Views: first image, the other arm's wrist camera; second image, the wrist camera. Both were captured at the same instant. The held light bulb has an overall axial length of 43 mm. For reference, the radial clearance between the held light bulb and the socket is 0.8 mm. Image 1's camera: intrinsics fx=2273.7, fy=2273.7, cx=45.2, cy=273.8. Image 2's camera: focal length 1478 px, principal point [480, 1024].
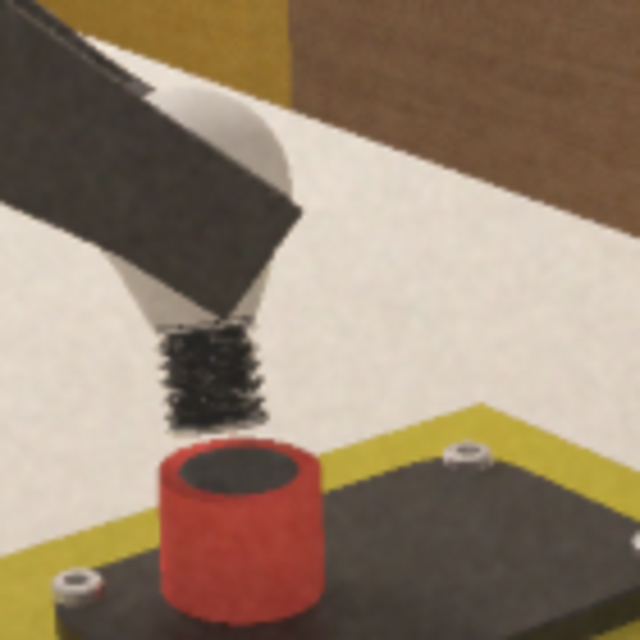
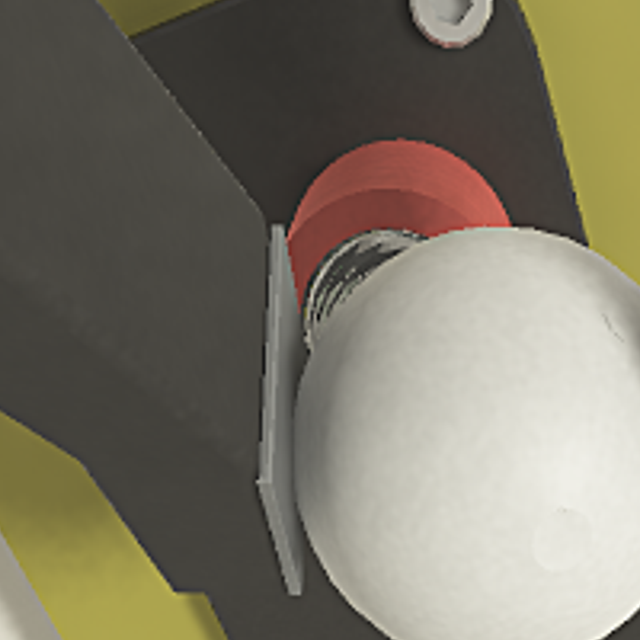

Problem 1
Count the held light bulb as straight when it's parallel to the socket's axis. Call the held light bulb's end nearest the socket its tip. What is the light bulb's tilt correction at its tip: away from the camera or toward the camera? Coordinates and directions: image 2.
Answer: The tip needs 5° toward the camera.
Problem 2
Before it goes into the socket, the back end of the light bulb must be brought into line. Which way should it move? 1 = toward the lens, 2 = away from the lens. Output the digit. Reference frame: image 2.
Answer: 2
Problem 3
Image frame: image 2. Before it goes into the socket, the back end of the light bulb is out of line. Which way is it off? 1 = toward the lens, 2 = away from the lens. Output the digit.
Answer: 1
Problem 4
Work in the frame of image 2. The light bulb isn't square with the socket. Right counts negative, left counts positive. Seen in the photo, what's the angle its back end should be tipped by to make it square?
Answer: 17°
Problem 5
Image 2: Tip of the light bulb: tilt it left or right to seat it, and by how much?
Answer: Right by 17°
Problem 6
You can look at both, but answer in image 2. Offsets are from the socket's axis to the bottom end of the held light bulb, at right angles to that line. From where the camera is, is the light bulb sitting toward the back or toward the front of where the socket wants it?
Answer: front
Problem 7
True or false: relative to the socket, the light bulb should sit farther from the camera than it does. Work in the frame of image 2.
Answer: True
